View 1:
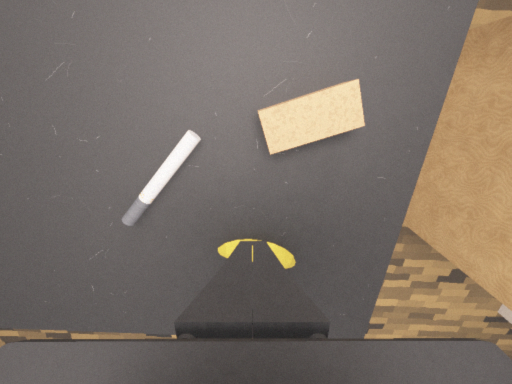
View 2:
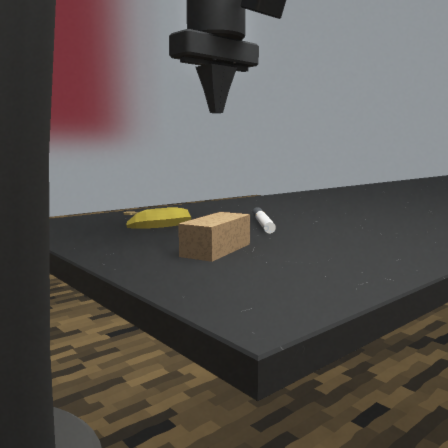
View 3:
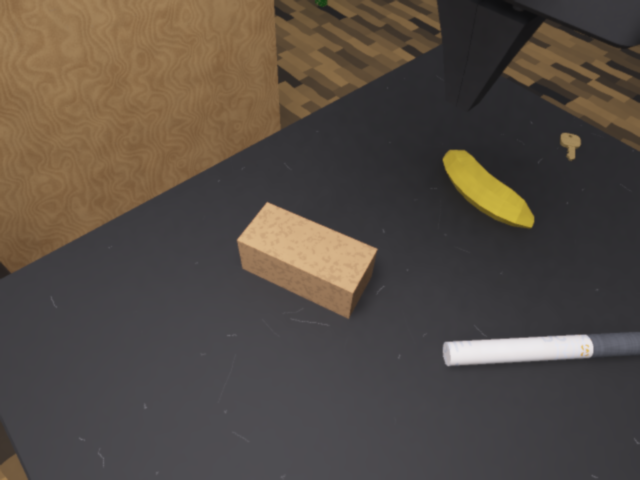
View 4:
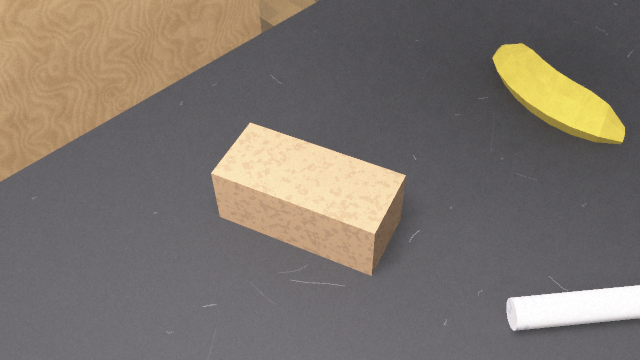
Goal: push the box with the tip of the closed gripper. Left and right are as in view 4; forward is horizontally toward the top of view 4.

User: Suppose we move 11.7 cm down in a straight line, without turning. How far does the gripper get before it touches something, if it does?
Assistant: All the way
